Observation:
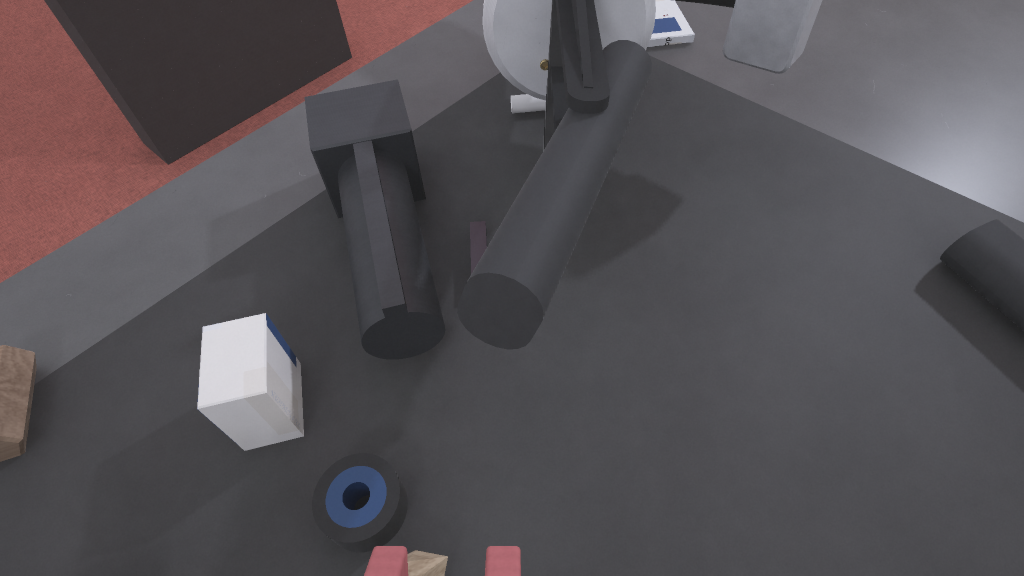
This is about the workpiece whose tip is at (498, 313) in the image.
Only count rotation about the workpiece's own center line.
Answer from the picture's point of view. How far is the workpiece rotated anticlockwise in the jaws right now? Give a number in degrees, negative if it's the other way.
-16.6
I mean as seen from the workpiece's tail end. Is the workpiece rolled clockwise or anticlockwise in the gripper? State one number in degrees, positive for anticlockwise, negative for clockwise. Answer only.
+16.6
